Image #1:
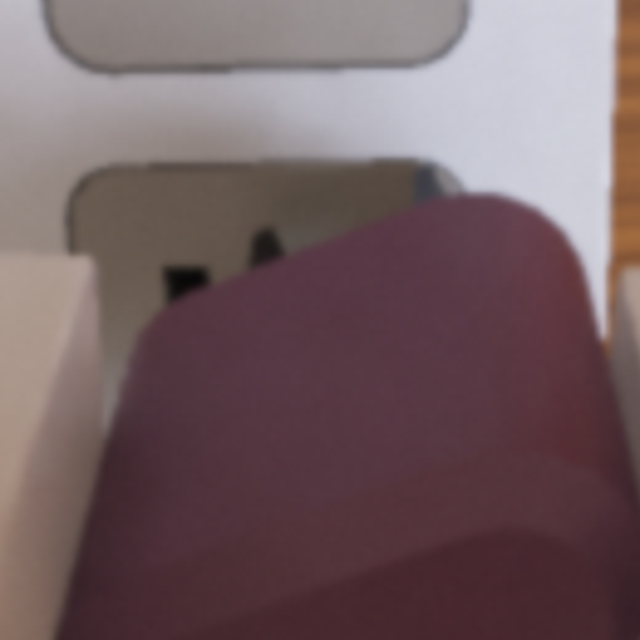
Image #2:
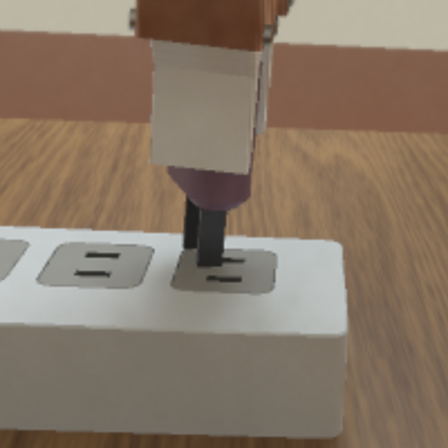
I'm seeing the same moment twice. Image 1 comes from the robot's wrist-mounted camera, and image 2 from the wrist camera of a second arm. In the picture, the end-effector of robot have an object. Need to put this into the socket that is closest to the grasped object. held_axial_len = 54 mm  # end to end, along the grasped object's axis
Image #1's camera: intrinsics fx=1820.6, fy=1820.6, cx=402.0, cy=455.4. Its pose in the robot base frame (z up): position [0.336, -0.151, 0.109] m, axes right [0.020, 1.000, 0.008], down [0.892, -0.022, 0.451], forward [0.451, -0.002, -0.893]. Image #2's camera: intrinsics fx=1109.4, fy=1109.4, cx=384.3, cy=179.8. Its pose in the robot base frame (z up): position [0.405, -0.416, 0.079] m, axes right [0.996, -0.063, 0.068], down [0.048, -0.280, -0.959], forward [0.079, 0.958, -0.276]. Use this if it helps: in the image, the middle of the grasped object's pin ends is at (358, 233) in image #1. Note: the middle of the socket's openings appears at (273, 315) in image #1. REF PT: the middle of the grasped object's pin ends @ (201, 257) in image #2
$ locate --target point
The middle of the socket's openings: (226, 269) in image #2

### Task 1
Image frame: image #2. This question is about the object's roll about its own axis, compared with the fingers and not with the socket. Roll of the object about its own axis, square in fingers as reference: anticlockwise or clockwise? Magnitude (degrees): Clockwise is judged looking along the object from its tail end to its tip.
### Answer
24 deg anticlockwise

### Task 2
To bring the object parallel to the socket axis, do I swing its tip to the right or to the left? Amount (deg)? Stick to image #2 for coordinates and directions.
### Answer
3 deg right

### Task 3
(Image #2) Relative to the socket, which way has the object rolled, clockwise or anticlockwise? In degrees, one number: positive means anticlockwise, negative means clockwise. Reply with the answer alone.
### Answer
21

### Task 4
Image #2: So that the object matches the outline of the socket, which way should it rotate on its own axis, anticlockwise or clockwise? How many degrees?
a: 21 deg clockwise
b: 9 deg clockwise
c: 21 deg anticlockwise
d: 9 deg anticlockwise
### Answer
a

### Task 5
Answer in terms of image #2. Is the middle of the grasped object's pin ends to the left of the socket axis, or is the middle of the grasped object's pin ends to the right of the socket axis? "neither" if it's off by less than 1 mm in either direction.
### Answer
Left

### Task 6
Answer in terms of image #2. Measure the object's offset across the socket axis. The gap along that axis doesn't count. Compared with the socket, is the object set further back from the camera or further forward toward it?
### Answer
Further back

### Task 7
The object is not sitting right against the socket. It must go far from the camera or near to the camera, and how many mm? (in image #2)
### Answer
Near to the camera, by 7.1 mm.
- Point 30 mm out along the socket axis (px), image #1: (246, 502)
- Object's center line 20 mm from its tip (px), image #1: (356, 354)
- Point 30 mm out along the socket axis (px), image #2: (229, 150)
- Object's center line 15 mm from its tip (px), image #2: (206, 200)
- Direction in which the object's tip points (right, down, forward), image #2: [-0.12, 0.96, 0.27]
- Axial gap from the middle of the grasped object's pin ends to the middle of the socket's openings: 0.4 mm
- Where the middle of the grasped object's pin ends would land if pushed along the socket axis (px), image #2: (201, 258)
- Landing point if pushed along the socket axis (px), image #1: (358, 231)

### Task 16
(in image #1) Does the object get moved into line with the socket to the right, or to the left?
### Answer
left

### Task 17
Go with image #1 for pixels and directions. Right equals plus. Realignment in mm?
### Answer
-5.7 mm
